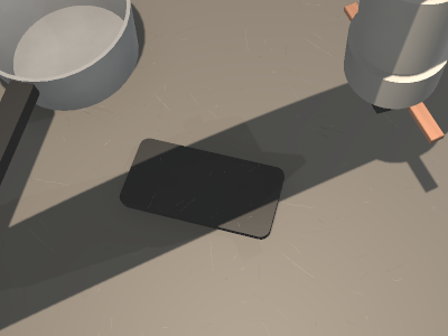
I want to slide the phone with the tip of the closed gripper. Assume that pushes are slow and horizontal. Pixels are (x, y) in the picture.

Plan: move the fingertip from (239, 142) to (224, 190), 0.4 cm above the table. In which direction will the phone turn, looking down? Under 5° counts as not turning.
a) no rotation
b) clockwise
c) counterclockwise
b
